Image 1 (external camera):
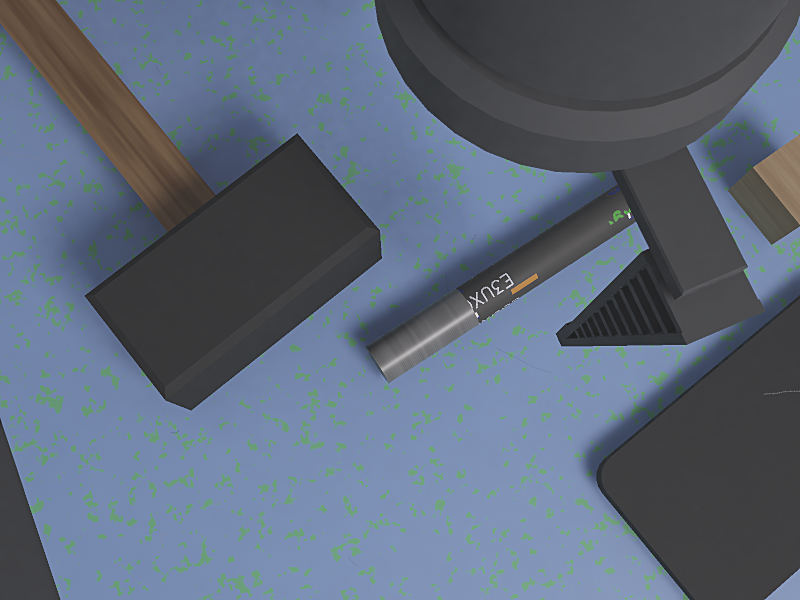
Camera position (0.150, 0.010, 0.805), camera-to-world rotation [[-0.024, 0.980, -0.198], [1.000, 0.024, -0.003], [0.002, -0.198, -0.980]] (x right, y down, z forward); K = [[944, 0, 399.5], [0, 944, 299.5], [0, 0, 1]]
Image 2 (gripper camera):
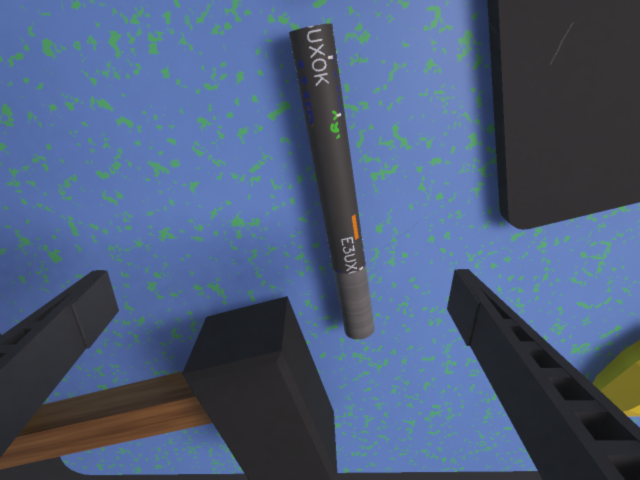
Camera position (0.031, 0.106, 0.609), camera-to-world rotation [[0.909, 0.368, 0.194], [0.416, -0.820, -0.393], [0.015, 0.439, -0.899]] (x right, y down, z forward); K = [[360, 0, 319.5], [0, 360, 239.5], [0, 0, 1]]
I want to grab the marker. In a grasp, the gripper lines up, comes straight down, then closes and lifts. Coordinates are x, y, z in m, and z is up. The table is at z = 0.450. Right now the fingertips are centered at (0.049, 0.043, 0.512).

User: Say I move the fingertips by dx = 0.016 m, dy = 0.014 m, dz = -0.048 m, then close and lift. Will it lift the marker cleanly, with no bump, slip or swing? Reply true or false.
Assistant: false
